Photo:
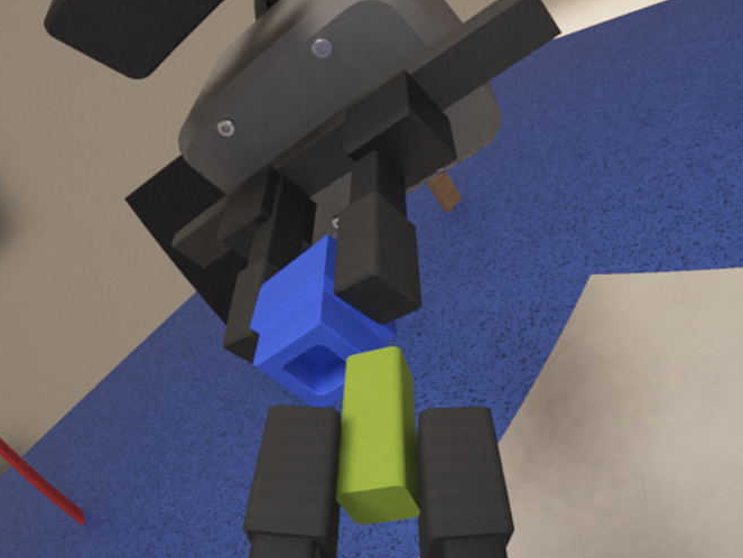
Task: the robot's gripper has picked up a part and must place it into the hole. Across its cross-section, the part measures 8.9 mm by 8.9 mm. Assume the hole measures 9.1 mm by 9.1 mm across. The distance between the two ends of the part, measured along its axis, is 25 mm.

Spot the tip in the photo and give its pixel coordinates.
[380, 370]

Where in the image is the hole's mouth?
[319, 371]

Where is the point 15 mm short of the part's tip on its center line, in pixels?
[379, 445]

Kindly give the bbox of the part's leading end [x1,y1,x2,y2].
[343, 344, 415, 393]

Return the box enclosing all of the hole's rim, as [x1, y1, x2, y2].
[280, 343, 359, 396]

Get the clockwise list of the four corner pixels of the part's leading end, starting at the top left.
[343, 356], [399, 344], [415, 382], [362, 393]

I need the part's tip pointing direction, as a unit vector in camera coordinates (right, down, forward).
[0.01, -0.37, 0.93]

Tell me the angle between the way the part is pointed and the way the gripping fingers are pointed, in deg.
0

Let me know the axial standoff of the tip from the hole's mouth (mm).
2.2

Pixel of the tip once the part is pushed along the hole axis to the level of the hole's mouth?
[379, 360]

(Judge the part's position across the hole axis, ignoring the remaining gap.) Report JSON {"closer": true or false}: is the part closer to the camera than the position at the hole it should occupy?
{"closer": true}

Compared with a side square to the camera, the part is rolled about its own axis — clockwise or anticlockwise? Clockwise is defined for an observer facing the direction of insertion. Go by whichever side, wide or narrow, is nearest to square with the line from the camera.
Anticlockwise

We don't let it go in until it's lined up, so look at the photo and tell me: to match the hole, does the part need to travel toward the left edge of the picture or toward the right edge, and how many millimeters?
Toward the left edge, 9.7 mm

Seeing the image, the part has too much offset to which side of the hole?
The right

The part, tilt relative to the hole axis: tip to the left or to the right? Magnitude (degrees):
2° right

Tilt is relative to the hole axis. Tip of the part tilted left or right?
Right

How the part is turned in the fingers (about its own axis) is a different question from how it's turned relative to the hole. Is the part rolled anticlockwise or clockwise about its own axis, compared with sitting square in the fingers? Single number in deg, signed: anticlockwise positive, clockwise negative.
+18

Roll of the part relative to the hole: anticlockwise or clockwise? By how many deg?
23° clockwise
